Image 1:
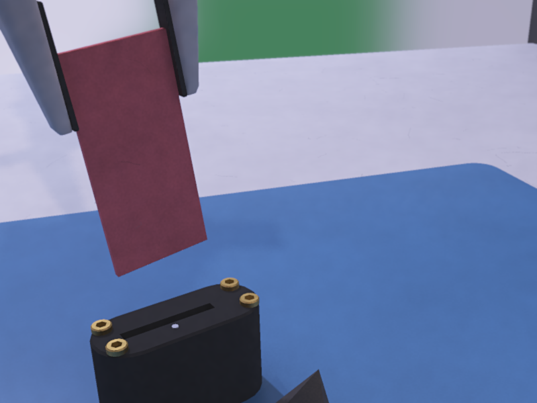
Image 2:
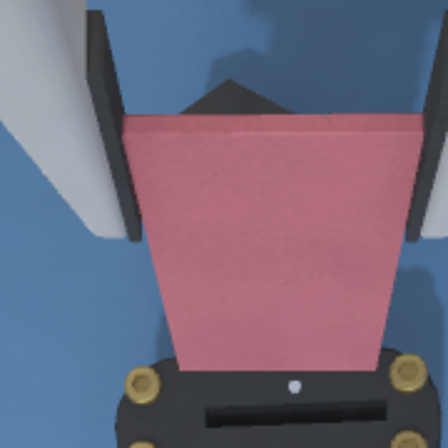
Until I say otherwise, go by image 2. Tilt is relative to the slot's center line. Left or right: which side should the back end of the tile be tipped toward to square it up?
Left
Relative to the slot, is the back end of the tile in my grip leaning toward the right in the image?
Yes
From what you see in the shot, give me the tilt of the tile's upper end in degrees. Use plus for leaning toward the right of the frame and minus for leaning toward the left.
7°
